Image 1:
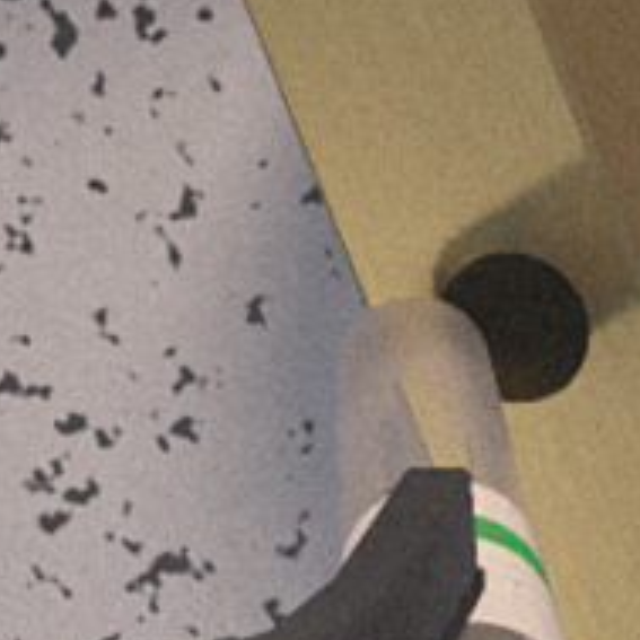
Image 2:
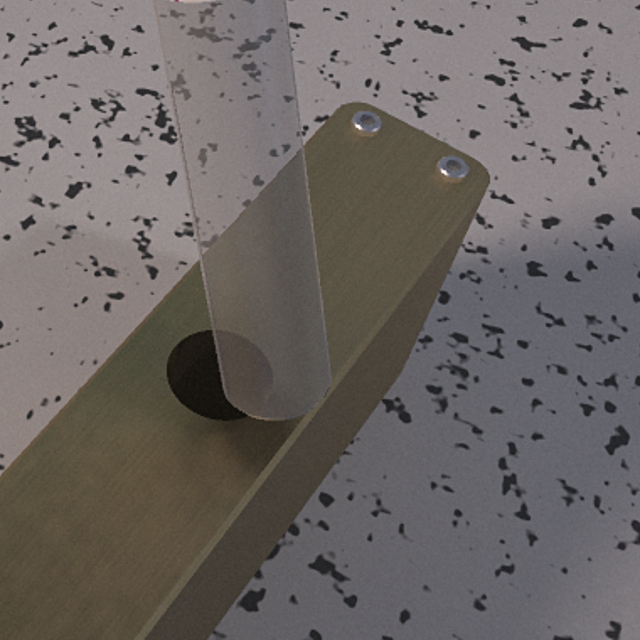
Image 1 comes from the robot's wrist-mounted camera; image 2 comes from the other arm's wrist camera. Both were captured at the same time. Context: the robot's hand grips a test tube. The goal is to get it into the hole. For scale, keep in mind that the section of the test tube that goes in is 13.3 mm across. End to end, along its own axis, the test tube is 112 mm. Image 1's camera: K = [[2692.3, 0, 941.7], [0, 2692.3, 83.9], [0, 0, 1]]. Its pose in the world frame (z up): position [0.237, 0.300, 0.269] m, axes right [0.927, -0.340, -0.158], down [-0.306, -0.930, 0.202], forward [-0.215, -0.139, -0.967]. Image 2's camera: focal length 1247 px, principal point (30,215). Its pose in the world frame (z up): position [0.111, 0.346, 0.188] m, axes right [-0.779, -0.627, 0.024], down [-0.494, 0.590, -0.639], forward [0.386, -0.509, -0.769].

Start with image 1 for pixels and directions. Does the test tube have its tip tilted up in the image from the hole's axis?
no

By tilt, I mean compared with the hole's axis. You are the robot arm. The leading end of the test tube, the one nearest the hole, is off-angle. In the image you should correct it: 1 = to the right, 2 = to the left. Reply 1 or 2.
1

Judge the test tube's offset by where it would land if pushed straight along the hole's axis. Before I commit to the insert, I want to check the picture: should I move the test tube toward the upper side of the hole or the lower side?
Move it toward the upper side in the picture.

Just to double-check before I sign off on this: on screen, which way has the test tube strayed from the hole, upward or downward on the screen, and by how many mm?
Downward, 2.4 mm
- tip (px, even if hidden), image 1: (411,369)
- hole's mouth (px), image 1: (513,328)
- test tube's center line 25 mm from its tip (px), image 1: (423,449)
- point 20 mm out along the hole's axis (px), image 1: (436,400)
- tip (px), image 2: (277,386)
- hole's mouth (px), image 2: (219,374)
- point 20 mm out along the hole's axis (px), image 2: (243,282)
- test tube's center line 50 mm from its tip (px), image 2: (222,23)
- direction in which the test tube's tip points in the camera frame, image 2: [0.22, 0.82, 0.53]
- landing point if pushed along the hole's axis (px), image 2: (270,409)
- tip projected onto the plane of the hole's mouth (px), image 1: (432,350)

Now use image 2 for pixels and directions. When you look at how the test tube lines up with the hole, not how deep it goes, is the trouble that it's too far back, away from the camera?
No

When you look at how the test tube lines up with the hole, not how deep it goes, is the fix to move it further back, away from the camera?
Yes
